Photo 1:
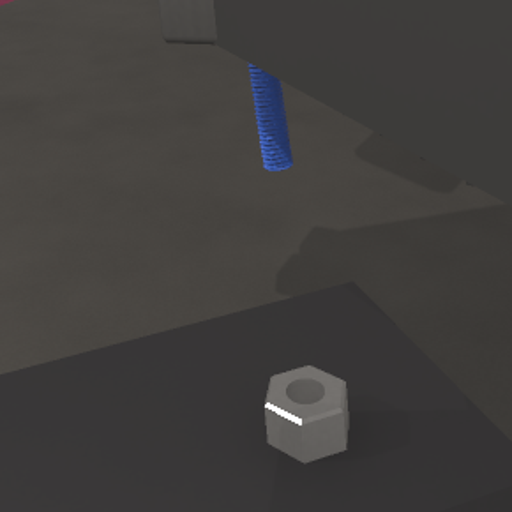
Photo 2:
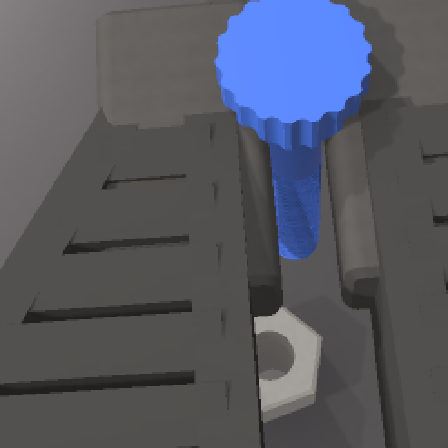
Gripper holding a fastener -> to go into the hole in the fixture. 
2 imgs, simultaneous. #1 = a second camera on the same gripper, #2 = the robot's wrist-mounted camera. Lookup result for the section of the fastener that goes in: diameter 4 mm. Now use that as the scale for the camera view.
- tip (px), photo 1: [278, 165]
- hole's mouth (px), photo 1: [305, 391]
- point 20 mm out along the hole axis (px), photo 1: [293, 251]
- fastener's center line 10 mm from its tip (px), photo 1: [267, 92]
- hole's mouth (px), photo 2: [269, 355]
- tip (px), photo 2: [295, 238]
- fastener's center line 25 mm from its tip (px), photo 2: [293, 91]
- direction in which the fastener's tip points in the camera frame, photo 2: [0.10, 0.50, 0.86]
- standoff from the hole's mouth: 30.2 mm
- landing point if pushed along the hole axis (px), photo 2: [296, 330]
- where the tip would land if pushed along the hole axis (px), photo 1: [297, 373]
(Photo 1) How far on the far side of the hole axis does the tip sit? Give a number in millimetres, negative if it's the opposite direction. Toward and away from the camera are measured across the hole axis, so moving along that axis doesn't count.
3.8
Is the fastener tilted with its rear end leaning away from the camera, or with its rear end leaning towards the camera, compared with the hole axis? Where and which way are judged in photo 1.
away
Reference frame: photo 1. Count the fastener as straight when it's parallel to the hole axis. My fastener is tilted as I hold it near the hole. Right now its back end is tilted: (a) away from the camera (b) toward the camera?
a
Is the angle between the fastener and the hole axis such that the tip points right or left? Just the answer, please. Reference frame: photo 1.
right
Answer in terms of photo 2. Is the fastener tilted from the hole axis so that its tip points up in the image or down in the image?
down
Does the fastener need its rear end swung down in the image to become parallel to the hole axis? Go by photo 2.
yes
